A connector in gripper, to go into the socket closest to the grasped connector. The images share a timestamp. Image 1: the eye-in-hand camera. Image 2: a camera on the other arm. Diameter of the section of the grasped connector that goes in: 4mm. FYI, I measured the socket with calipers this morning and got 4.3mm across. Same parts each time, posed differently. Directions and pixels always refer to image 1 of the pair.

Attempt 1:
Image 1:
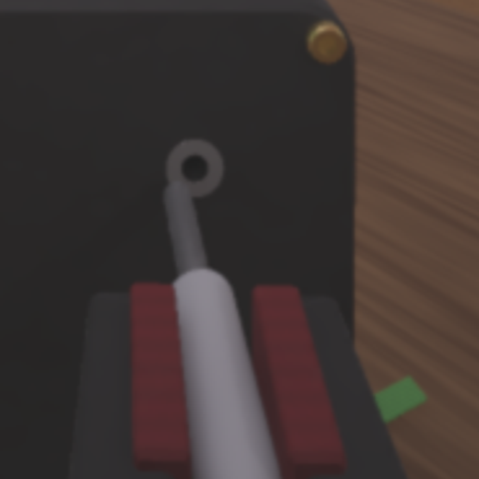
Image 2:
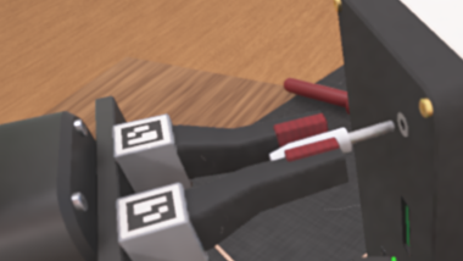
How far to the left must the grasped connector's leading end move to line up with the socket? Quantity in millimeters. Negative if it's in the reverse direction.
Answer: -3.3
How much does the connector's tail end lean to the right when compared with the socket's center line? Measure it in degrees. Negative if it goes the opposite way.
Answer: +2.8
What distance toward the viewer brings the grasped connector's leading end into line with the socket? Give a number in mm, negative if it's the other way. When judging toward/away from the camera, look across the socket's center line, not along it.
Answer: +1.1
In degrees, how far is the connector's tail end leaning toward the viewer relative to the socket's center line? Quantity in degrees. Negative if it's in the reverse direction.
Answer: +0.1
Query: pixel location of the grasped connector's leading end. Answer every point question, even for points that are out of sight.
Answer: (176, 191)
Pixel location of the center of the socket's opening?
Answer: (194, 168)
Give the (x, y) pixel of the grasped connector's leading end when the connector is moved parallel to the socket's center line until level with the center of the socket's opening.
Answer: (174, 179)

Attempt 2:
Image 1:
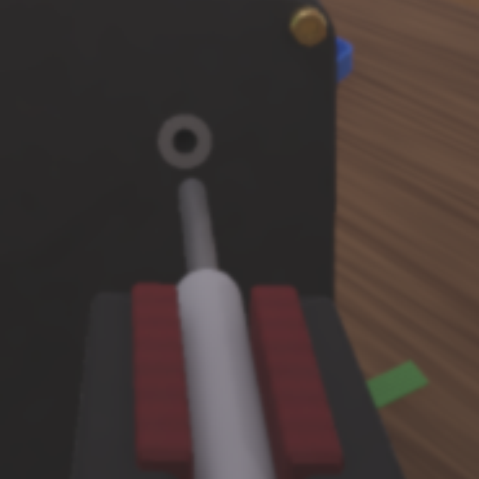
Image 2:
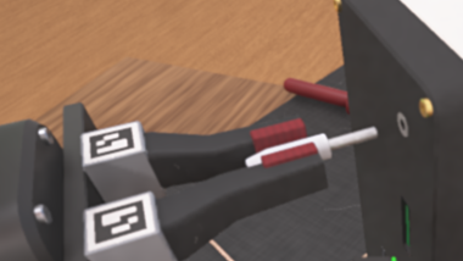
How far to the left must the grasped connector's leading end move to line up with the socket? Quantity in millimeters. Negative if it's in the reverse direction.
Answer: 0.0
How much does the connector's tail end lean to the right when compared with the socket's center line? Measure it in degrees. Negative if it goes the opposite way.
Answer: 0.0
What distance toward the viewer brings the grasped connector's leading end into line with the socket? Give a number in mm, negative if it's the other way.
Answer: 0.0
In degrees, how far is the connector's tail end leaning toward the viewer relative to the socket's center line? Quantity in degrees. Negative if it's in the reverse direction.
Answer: 0.0
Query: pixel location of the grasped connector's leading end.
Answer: (191, 189)
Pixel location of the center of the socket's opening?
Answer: (184, 141)
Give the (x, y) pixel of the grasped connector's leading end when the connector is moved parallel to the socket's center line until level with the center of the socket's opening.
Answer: (184, 141)

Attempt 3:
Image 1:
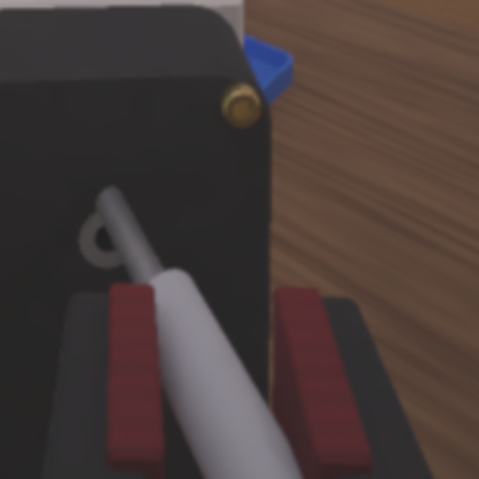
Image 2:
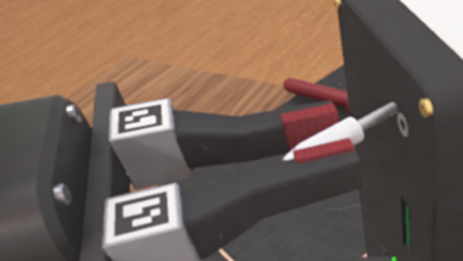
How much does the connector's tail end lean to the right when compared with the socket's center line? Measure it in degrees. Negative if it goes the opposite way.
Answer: +19.4
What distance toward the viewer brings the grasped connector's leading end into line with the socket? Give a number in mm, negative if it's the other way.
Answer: -7.9
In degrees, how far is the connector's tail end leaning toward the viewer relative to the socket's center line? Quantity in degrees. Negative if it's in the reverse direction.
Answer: -1.7
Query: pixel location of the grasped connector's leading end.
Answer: (107, 198)
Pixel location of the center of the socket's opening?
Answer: (108, 238)
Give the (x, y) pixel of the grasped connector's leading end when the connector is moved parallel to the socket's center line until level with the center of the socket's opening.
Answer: (106, 185)
